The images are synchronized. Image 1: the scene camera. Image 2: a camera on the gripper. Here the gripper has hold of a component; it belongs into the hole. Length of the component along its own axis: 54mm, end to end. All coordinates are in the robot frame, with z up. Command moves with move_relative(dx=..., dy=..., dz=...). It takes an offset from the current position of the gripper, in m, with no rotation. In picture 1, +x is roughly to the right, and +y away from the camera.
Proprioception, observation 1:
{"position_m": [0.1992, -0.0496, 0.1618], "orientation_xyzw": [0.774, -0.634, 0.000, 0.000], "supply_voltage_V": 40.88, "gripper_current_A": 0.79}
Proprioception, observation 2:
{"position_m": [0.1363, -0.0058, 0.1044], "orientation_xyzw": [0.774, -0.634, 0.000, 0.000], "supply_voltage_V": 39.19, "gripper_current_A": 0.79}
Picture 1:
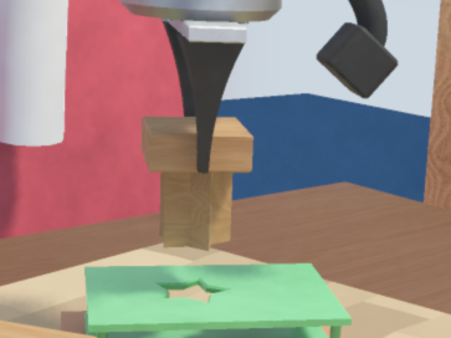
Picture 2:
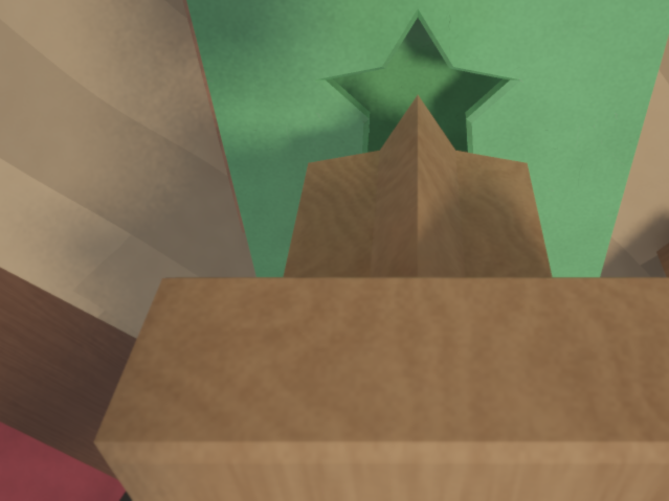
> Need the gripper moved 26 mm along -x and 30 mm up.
move_relative(dx=-0.0260, dy=0.0000, dz=0.0300)
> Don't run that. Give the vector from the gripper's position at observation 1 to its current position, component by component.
[-0.0629, 0.0438, -0.0574]
